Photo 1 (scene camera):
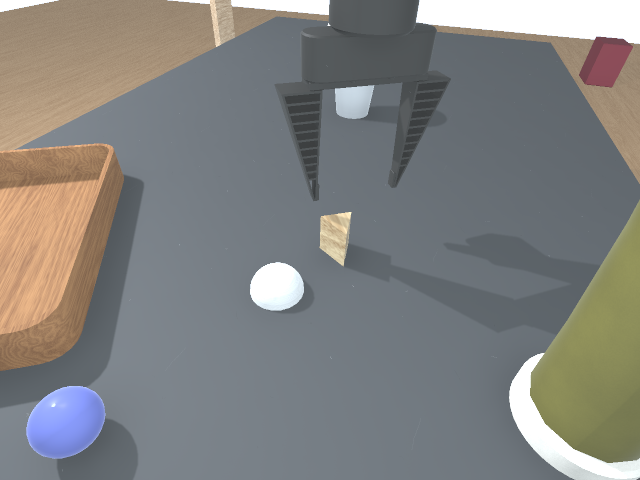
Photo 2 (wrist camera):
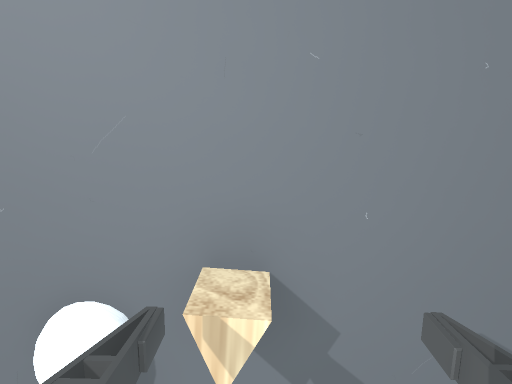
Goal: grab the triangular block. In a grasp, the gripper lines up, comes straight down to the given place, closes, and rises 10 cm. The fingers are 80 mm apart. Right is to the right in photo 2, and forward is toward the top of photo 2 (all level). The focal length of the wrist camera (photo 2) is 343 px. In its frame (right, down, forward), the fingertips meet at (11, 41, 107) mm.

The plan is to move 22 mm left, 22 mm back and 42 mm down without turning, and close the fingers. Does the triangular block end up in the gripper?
Yes.

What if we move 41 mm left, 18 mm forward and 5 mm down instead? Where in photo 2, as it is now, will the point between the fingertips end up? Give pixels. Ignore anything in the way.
(164, 260)
